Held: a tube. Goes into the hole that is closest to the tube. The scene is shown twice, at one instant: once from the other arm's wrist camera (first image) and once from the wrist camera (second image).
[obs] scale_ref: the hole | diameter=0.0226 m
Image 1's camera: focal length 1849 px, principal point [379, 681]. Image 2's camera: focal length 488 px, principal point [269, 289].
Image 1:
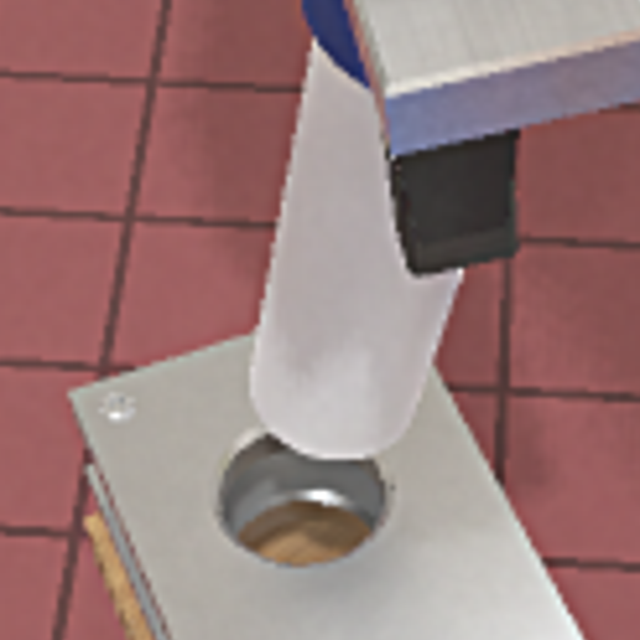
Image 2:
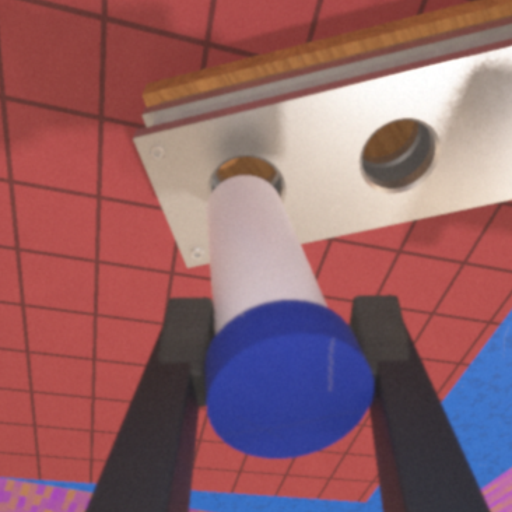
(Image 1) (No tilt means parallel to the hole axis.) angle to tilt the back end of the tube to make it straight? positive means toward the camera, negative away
-3.9°
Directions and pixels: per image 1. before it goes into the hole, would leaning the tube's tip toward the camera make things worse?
no
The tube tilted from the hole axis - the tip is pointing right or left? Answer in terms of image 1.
Left
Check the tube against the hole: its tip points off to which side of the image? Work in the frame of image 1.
Left
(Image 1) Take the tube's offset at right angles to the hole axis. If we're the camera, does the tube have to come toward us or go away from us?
toward us
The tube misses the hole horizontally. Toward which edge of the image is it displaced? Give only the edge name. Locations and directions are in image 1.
right
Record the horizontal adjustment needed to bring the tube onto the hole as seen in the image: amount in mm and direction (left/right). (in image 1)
4.4 mm left
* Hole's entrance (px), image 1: [302, 489]
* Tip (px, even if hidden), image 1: [332, 392]
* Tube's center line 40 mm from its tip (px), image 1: [387, 186]
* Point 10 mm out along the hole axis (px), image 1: [300, 446]
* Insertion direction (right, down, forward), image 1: [-0.01, 0.48, 0.88]
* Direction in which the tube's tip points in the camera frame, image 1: [-0.17, 0.42, 0.89]
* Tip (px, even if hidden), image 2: [244, 211]
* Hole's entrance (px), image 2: [246, 191]
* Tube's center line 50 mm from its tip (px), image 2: [268, 310]
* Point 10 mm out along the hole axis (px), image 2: [247, 208]
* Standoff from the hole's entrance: 19.0 mm
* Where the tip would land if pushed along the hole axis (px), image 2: [243, 178]
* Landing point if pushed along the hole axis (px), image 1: [334, 478]
